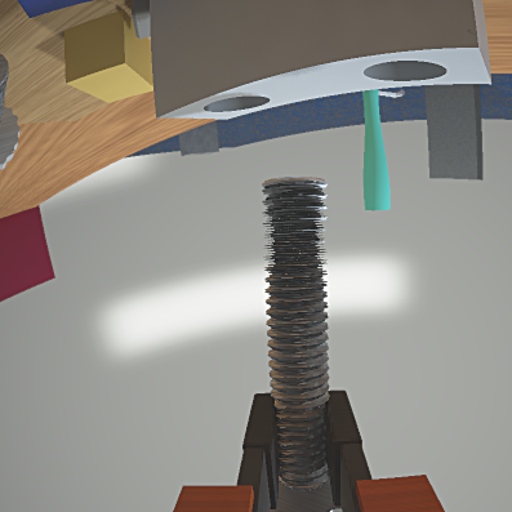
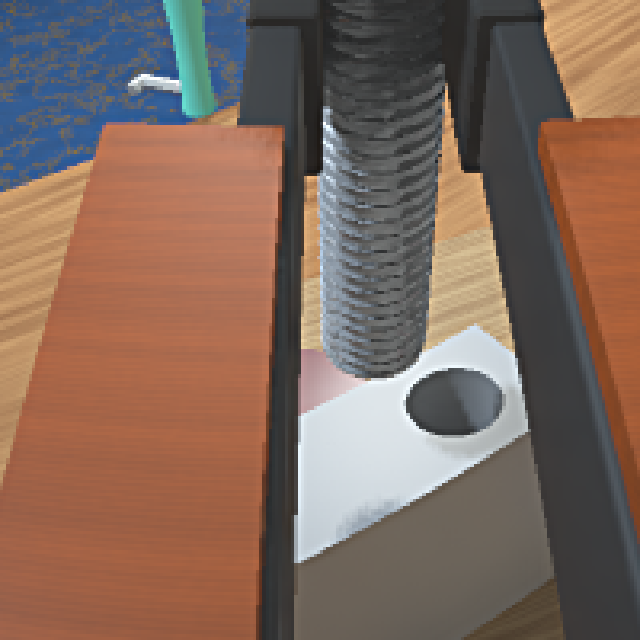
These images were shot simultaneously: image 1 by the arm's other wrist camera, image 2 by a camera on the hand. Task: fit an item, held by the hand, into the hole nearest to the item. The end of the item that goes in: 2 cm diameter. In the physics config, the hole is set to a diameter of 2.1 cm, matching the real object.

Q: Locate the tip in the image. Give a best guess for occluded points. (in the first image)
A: [294, 181]
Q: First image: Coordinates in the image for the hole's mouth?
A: [236, 104]
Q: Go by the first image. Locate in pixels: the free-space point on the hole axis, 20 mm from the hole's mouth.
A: [242, 162]
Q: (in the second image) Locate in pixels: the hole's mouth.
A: [454, 401]
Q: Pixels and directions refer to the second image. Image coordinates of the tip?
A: [373, 341]
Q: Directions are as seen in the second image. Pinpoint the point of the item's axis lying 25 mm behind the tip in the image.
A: [376, 253]
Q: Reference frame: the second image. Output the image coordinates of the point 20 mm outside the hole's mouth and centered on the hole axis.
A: [452, 336]
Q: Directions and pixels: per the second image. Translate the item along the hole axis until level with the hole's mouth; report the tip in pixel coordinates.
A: [382, 436]
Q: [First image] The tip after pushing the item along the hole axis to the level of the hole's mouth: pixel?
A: [286, 92]
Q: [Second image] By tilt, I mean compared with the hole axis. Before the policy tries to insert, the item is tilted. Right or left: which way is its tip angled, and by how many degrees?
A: Left, 4.8 degrees
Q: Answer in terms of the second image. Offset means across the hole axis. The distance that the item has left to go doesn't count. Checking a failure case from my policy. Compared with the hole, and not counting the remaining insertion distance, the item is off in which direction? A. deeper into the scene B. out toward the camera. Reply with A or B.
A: B
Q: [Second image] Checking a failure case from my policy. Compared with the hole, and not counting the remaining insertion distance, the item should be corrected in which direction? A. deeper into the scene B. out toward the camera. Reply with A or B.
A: A
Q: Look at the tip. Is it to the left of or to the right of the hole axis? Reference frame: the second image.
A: left
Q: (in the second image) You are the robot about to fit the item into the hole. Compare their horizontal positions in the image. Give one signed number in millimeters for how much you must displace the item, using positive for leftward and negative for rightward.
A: -15.5 mm
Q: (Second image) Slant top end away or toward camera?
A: away
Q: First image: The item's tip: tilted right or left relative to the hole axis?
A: right
